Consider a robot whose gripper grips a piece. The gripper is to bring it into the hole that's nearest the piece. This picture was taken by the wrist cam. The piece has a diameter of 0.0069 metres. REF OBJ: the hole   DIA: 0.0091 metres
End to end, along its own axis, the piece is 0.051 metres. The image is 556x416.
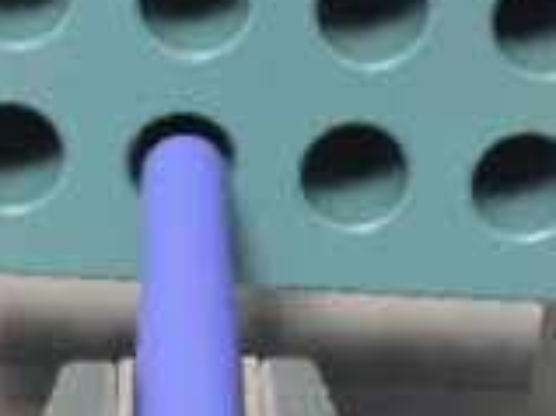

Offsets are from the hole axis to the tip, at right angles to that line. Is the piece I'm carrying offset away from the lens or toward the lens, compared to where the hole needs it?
It's offset toward the lens.
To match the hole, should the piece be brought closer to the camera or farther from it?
Farther
